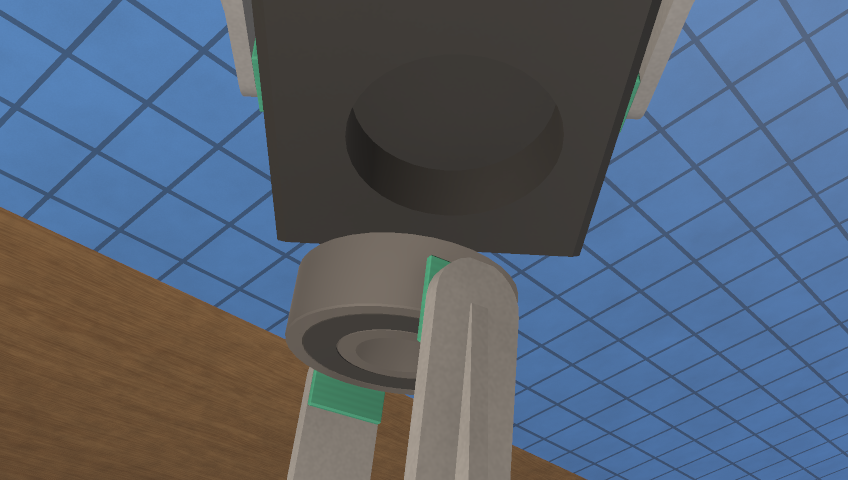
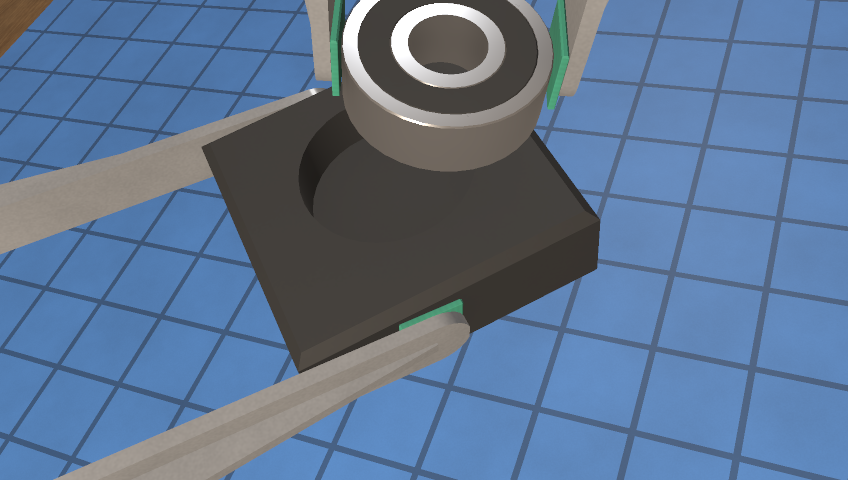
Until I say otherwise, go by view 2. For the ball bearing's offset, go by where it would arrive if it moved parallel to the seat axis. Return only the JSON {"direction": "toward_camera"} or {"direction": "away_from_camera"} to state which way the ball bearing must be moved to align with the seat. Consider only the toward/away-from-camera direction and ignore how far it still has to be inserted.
{"direction": "away_from_camera"}
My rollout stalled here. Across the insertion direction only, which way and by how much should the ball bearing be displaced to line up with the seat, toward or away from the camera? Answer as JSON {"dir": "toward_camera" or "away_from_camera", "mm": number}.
{"dir": "away_from_camera", "mm": 4}
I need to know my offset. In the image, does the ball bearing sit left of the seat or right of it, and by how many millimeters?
Right of it, 16 mm
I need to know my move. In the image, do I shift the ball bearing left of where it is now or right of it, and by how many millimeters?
Left of it, 16 mm
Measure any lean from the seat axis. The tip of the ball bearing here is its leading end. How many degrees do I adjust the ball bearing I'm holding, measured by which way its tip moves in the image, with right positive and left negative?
12°
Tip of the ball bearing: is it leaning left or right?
Left.
